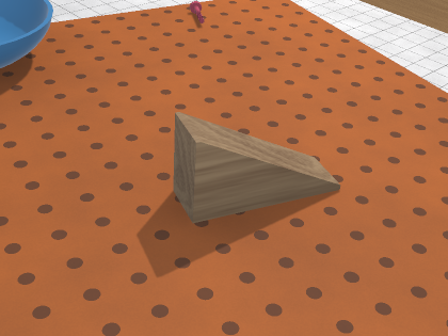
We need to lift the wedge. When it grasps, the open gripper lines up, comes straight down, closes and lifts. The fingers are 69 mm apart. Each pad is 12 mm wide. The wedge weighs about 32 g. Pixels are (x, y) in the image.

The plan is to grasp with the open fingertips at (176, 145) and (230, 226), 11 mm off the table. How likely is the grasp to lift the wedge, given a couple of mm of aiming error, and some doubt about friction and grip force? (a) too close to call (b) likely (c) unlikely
b
